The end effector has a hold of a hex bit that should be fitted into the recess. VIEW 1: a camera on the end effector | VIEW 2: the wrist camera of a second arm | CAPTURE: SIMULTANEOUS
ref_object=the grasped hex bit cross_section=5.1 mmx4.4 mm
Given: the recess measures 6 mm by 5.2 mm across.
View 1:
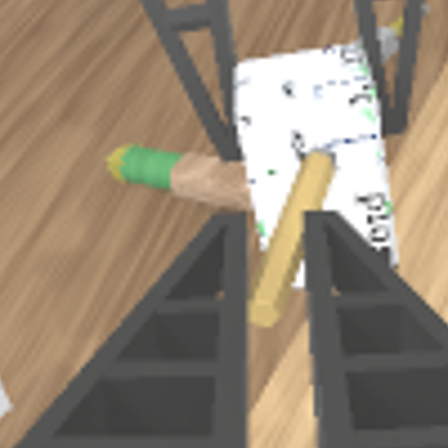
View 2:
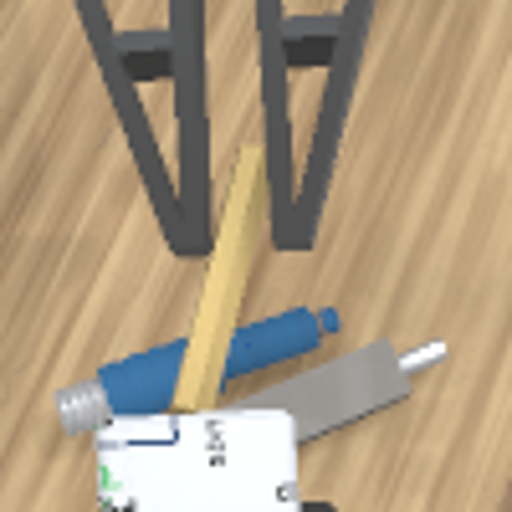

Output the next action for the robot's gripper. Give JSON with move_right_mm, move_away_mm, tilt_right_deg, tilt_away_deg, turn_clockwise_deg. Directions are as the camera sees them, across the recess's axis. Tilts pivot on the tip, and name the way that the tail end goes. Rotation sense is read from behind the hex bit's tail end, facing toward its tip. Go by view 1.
{"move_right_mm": 0.0, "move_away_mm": 0.1, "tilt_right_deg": 18, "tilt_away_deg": -5, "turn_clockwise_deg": 10}

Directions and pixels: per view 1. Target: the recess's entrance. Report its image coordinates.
(318, 163)

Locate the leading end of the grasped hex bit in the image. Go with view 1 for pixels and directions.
(318, 164)

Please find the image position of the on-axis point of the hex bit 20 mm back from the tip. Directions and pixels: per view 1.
(285, 251)

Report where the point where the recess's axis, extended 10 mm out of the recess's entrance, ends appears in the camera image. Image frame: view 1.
(323, 198)

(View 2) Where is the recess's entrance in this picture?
(189, 421)

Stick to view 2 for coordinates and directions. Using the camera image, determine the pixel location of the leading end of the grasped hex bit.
(189, 414)

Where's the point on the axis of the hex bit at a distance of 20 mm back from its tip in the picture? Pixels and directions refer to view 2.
(233, 247)

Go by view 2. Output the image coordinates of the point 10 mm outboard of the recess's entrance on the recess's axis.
(185, 332)

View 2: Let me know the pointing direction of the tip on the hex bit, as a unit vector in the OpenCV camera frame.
[-0.25, 0.95, -0.20]

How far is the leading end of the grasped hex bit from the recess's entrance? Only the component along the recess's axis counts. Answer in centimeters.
0.08 cm

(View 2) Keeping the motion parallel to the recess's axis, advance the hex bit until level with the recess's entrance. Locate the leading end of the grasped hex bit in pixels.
(189, 421)

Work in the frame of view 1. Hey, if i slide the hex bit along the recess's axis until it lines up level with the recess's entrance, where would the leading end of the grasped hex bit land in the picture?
(318, 162)

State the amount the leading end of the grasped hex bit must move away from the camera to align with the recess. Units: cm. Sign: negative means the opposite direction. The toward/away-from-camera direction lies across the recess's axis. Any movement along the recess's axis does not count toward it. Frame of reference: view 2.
0.01
